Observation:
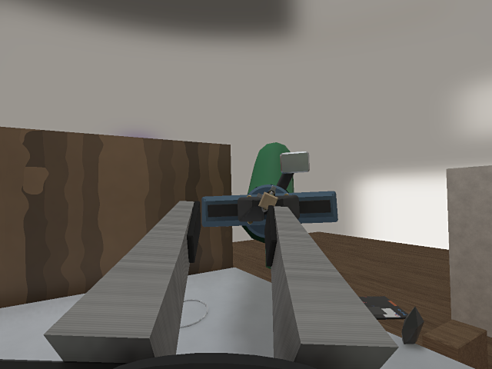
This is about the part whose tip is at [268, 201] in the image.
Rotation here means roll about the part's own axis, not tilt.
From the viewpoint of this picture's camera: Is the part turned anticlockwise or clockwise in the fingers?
Clockwise
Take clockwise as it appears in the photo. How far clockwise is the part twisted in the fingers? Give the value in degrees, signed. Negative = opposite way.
26.3
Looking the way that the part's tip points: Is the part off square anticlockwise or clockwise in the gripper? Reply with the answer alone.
Anticlockwise
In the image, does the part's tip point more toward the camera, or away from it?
Toward
